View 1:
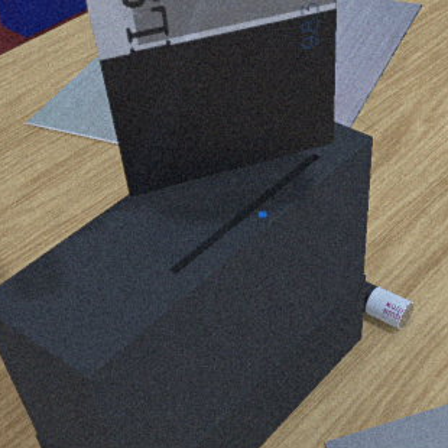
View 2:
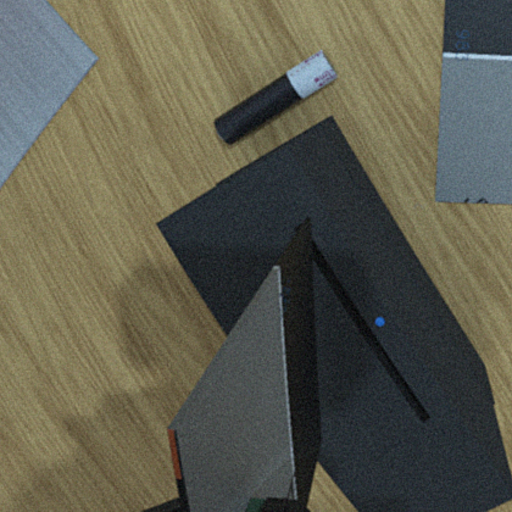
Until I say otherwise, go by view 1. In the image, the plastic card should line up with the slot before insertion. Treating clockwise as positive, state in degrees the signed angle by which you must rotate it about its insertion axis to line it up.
-30°
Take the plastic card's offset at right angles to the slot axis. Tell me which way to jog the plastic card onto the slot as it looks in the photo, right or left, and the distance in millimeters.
Right, 2.9 millimeters
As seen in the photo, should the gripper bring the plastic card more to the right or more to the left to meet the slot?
It should bring it more to the right.
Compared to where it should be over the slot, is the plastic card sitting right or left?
left
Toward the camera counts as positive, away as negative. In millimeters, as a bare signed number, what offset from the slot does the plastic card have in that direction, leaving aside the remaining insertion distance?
-10.3
